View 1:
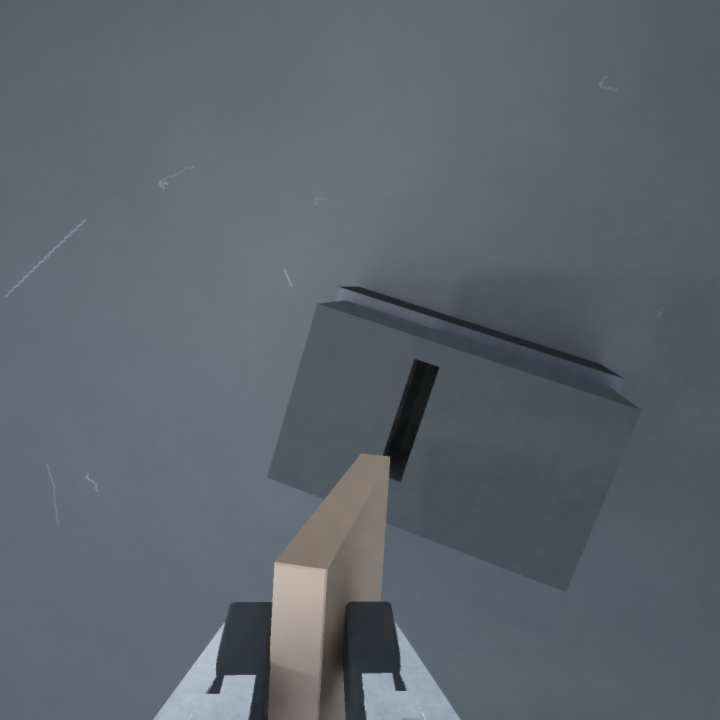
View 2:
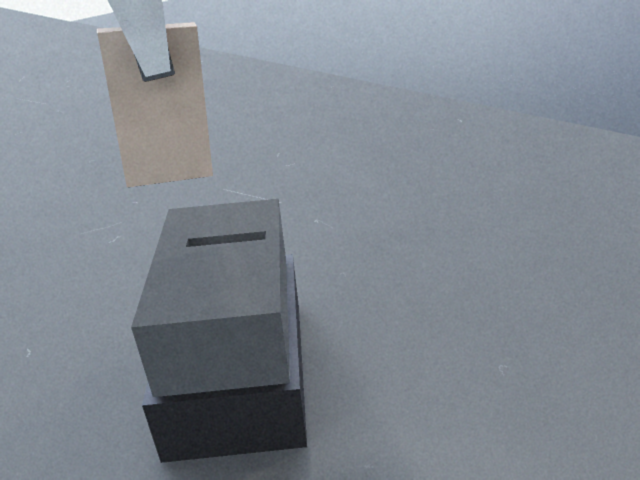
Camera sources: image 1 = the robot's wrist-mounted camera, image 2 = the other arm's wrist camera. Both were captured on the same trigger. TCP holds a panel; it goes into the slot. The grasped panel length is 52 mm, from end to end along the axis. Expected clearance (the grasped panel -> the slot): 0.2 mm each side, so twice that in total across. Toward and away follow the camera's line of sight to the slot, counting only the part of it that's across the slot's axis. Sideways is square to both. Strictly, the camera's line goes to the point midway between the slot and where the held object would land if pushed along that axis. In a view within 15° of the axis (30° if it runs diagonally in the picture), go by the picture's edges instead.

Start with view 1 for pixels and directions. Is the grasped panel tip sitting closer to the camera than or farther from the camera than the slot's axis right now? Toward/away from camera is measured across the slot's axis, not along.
farther
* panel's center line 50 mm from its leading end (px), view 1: (299, 687)
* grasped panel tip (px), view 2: (169, 178)

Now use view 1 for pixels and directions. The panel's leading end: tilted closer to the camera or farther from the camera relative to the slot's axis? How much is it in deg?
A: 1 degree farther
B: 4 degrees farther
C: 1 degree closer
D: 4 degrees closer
B

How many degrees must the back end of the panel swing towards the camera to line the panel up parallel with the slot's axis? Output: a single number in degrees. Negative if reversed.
-4
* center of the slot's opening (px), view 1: (407, 421)
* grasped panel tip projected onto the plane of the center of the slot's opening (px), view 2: (184, 244)
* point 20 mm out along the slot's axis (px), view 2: (217, 193)
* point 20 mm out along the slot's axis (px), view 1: (396, 444)

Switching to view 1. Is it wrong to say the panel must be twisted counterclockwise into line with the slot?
Yes

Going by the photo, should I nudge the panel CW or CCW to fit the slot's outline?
Nudge it 14° CW.
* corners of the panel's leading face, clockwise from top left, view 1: (361, 453), (390, 456), (380, 603), (352, 599)
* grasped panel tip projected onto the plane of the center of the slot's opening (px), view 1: (391, 481)
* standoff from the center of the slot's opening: 28 mm

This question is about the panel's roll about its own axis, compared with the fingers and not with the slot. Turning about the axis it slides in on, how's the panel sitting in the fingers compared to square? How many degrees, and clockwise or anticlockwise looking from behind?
2 degrees clockwise

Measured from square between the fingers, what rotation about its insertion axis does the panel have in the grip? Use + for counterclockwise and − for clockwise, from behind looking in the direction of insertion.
-2°
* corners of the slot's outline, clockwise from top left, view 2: (187, 238), (265, 231), (265, 239), (185, 247)
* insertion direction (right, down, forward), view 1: [0.20, -0.13, 0.97]
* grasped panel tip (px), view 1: (370, 528)
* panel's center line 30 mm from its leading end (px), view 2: (157, 97)
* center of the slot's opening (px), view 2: (226, 239)
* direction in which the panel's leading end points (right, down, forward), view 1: [0.18, -0.06, 0.98]

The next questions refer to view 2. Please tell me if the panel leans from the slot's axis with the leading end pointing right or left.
left

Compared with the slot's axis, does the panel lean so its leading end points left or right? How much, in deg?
left, 4 degrees
